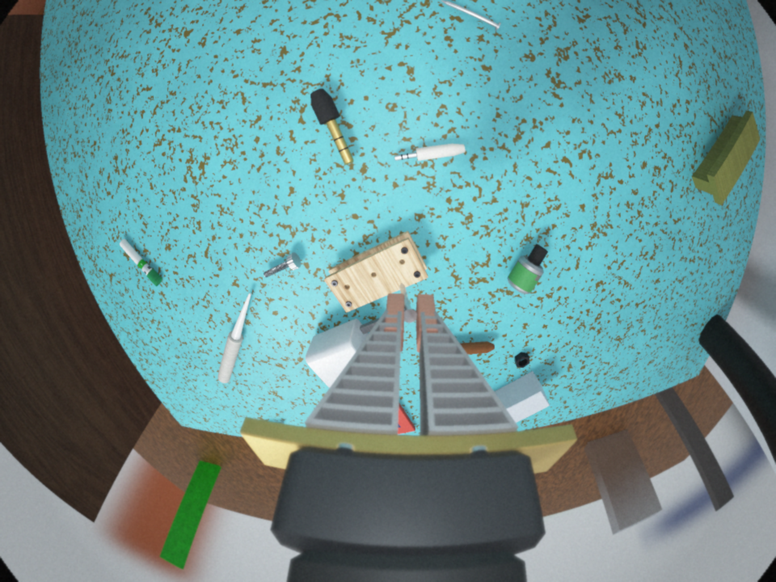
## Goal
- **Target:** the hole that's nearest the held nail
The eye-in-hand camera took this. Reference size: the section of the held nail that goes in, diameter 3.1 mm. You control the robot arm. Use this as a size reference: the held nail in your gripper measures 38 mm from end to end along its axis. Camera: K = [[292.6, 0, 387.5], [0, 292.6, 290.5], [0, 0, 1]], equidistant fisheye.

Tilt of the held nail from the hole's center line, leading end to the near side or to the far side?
Far side
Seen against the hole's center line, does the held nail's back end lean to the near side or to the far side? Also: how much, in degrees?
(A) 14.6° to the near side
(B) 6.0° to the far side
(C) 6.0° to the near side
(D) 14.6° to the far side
C
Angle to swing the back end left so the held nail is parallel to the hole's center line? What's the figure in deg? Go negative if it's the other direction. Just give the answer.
6.3
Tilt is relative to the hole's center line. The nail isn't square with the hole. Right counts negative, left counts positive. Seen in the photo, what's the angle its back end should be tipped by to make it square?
6.3°
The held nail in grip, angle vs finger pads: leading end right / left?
Left
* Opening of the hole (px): (402, 262)
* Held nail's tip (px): (401, 283)
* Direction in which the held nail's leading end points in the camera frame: [-0.06, -0.41, 0.91]
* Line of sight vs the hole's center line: 24.3°
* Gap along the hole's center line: 26.6 mm
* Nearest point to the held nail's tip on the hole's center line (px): (401, 281)
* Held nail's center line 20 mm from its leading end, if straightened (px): (400, 302)
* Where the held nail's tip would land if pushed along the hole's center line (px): (401, 263)
